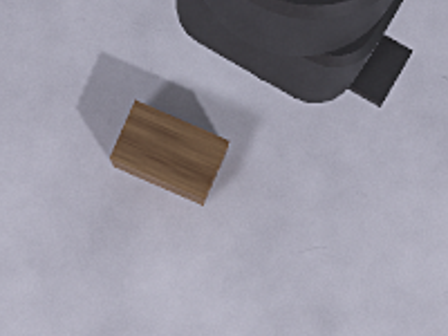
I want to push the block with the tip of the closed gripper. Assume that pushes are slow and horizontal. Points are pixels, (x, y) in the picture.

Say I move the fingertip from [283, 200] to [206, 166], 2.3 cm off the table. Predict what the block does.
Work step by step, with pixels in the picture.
In the picture, it goes mostly left.
The center of mass is at [170, 154].
The push's line passes through the center of mass.
Pushing left, through the center of mass, slides it with almost no turn.
Answer: It slides along with almost no turn.
